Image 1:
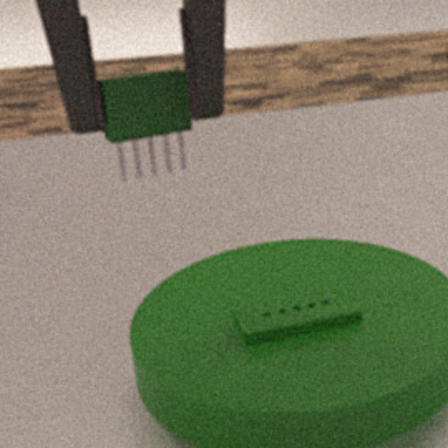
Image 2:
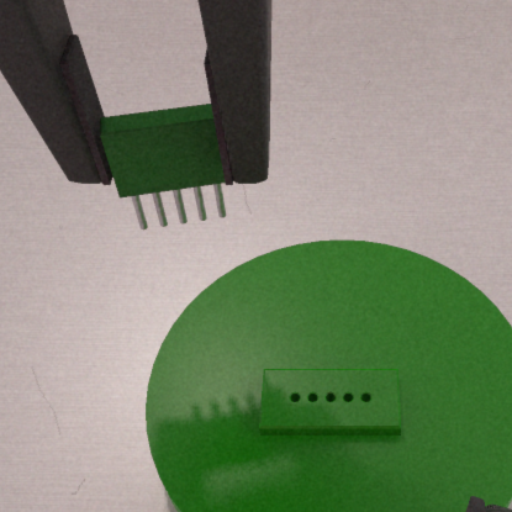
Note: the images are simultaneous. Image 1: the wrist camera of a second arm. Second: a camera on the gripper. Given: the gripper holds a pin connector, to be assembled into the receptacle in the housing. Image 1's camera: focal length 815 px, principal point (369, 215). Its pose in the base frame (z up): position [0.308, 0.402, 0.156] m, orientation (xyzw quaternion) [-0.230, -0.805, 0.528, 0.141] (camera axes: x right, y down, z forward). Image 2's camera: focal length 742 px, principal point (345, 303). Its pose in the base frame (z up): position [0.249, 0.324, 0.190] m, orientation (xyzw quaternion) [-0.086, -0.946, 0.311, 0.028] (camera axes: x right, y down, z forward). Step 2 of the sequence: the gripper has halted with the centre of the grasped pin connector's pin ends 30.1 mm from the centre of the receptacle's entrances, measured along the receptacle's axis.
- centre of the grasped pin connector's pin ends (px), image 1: (154, 174)
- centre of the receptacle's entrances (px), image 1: (296, 307)
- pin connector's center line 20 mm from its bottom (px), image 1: (143, 87)
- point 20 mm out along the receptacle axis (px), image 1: (292, 229)
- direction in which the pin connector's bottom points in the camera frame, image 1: [0.02, 0.93, 0.36]
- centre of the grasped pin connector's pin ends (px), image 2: (183, 221)
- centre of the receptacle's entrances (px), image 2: (330, 397)
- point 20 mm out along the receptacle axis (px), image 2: (328, 340)
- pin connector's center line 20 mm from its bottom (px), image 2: (163, 130)
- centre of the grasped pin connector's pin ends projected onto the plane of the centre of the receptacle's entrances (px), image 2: (208, 317)
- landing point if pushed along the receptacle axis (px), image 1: (169, 291)

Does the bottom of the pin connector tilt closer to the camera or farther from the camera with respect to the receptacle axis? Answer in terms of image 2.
closer

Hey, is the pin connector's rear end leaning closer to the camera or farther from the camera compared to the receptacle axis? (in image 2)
farther

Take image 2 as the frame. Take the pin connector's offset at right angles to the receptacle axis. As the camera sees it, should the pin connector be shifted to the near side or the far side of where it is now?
the near side

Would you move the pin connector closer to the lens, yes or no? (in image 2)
Yes

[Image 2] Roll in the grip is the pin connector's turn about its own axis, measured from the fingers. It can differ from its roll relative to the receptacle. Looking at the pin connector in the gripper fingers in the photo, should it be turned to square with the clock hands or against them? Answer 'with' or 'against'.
with

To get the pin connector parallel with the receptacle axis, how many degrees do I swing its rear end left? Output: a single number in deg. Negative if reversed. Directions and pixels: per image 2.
0.9

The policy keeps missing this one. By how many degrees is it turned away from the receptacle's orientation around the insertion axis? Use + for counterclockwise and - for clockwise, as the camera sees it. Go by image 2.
12.7°
